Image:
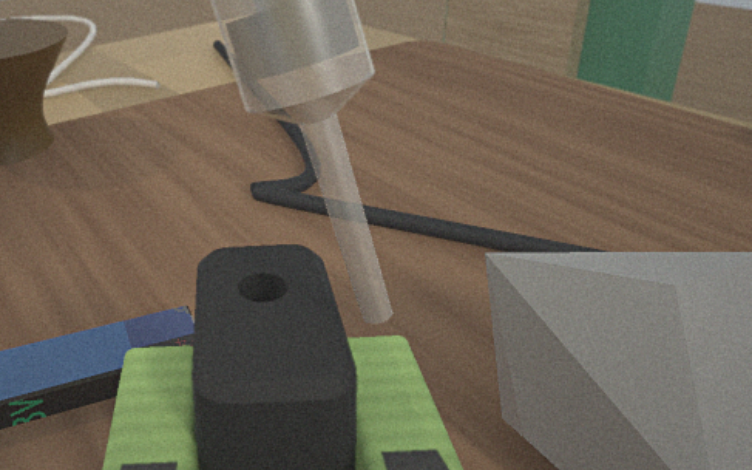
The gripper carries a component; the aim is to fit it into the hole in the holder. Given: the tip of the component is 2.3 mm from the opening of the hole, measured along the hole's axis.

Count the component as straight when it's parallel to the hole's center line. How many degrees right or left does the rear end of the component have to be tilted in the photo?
16° right.
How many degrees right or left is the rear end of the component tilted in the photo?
16° left.
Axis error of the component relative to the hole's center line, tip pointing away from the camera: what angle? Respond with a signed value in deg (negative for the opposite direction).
-8
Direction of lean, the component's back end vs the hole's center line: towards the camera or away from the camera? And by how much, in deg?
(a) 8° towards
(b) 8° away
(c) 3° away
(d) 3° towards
b
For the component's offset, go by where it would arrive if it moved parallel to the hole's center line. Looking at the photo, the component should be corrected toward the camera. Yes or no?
No
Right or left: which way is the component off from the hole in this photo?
It's off to the right.
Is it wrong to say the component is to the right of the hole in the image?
No
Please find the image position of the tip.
[377, 315]
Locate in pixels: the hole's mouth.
[262, 287]
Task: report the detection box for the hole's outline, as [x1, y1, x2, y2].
[237, 273, 287, 302]
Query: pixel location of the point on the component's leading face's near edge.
[378, 323]
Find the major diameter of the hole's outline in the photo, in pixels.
50
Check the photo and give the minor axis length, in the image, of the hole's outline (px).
29
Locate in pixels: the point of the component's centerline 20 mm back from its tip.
[323, 137]
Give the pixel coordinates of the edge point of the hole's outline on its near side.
[260, 302]
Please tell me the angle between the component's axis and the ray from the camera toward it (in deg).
62
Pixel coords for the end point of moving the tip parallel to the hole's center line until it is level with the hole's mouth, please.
[377, 334]
